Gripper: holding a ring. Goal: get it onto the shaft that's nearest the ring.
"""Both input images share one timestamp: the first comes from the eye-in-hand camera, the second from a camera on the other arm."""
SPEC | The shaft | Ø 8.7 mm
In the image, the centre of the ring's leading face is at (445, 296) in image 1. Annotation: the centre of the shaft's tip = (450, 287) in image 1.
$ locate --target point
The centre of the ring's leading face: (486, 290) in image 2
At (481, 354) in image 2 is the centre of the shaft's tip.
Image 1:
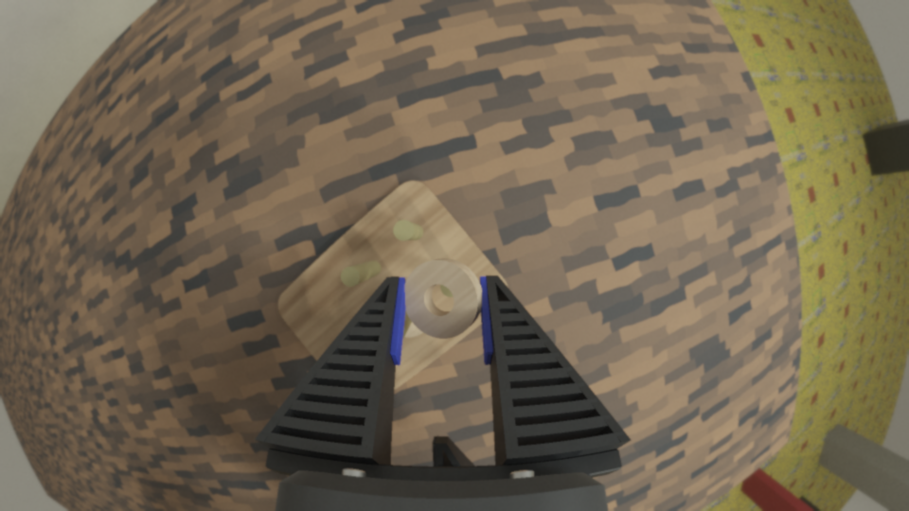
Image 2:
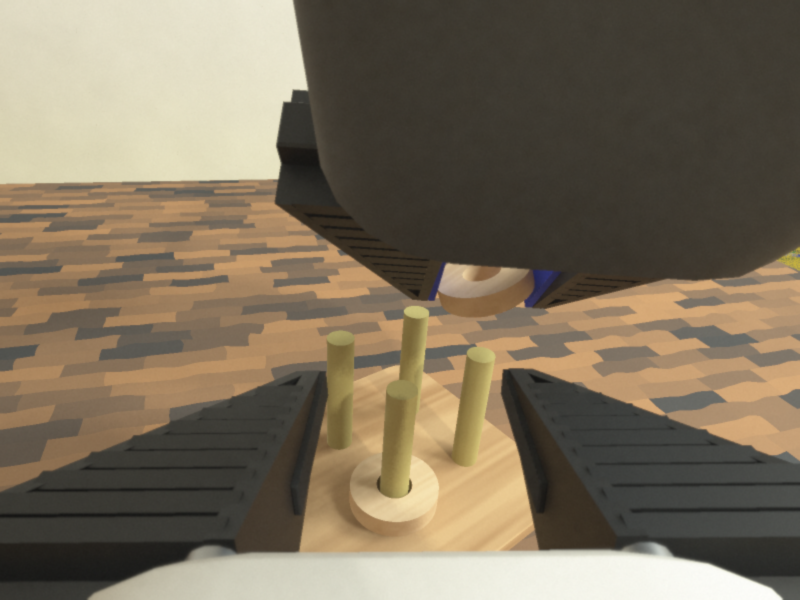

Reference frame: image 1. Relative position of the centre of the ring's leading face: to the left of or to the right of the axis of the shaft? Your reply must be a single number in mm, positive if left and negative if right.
+1.5
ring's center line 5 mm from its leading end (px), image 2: (482, 275)
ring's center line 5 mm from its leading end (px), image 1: (440, 299)
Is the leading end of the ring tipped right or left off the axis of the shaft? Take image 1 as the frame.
right
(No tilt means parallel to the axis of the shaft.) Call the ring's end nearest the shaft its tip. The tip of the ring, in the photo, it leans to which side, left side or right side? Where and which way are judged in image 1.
right
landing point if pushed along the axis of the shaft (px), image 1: (447, 287)
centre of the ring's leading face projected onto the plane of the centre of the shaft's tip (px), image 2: (476, 354)
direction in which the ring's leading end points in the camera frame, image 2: [0.29, 0.83, 0.47]
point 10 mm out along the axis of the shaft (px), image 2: (485, 326)
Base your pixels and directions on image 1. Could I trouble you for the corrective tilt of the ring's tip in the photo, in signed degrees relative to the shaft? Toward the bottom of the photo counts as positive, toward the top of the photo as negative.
+2°
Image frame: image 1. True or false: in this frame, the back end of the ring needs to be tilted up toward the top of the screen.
True
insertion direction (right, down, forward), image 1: [0.00, -0.05, 1.00]
